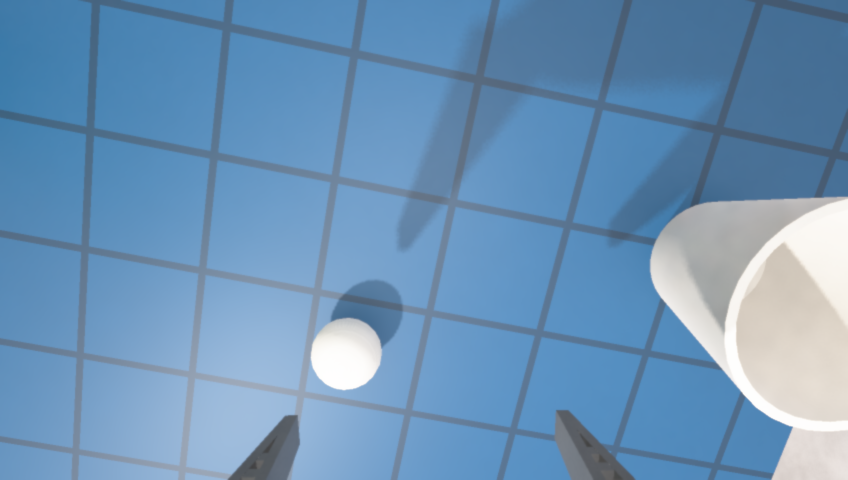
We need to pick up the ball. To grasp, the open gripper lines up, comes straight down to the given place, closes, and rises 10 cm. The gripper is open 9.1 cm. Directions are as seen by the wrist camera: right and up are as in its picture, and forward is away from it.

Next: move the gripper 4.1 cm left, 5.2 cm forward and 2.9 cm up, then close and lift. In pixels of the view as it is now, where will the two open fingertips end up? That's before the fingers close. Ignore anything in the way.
(240, 321) and (435, 318)

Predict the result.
A finger catches its edge, and pushes it aside.
